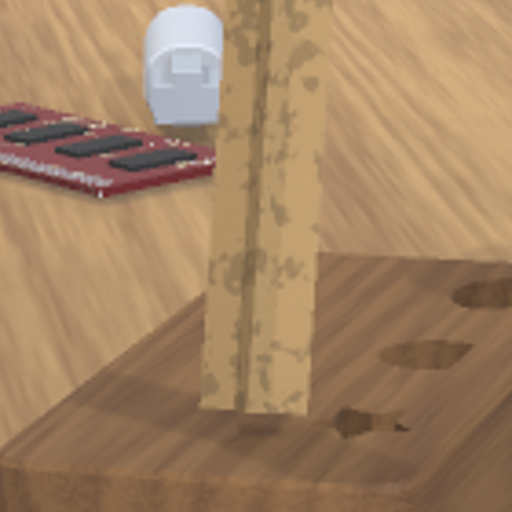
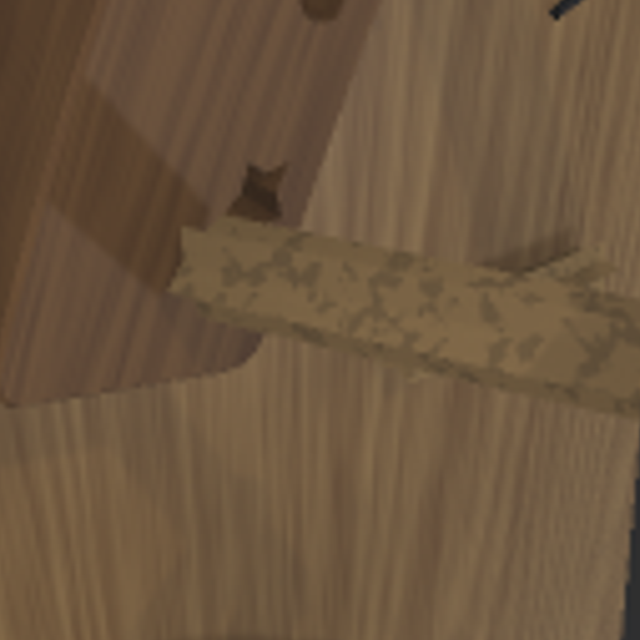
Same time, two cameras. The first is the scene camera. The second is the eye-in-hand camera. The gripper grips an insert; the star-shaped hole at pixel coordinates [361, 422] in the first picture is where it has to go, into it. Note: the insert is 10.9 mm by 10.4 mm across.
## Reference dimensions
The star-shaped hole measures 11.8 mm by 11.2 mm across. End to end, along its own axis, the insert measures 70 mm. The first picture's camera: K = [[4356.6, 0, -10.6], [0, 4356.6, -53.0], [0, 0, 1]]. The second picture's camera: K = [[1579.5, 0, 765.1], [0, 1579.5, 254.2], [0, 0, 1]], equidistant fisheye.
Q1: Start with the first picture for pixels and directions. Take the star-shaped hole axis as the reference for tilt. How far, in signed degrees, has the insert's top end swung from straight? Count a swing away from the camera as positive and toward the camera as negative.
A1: +13°
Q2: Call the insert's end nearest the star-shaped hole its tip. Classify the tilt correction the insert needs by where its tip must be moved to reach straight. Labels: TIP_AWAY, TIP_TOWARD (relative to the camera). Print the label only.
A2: TIP_AWAY
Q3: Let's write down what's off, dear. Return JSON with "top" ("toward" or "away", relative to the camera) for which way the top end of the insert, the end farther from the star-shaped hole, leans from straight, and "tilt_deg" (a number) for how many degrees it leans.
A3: {"top": "away", "tilt_deg": 13}
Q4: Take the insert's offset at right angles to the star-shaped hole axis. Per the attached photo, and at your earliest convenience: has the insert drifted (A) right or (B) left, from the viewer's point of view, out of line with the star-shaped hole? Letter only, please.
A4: B
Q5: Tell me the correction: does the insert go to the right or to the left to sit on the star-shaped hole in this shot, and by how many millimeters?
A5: To the right, 10.6 millimeters
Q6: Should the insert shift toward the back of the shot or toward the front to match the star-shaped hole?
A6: Toward the back
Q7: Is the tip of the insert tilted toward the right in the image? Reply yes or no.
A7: no
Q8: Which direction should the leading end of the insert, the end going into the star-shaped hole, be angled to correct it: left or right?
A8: right
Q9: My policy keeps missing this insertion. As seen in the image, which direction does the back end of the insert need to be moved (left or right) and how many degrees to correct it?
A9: Left, 5 degrees
